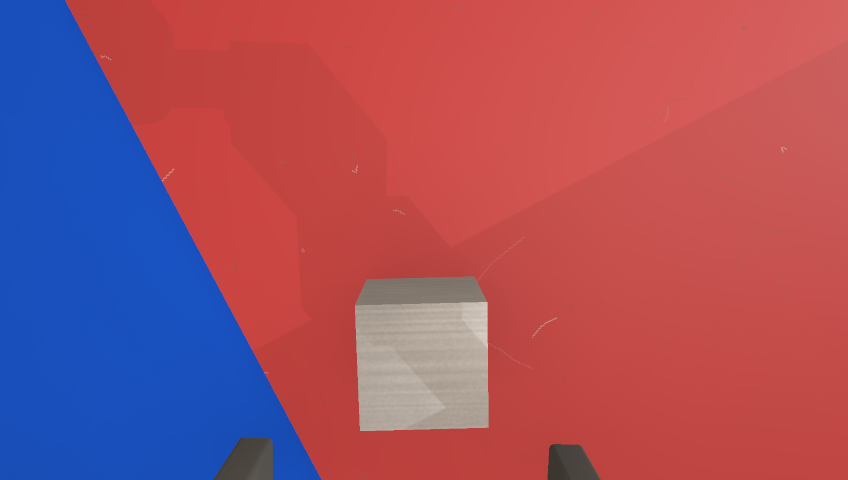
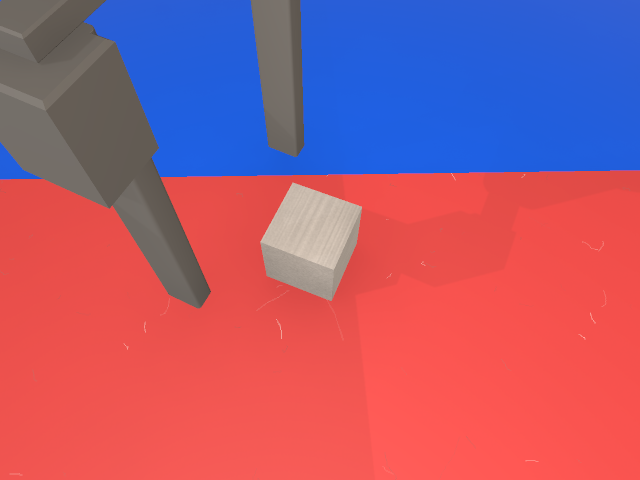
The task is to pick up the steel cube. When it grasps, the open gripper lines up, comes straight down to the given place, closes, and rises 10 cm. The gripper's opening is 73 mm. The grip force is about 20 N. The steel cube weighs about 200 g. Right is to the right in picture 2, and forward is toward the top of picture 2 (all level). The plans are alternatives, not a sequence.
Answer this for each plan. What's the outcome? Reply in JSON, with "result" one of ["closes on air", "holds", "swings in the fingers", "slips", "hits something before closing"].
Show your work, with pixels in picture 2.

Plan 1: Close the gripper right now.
Open fingertips: (195, 282) and (281, 152)
Their height above the table: 11 mm
Way in: clear.
Between the pads: nothing. They close 11 mm to the side of it.
Answer: {"result": "closes on air"}

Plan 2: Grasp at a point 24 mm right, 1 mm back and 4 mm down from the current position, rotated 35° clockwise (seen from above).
Open fingertips: (221, 255) and (370, 185)
Their height above the table: 7 mm
Way in: clear.
The fingers overlap it by 22 mm from their tips.
They meet a corner or a slope.
That's too steep for friction to hold.
Answer: {"result": "slips"}
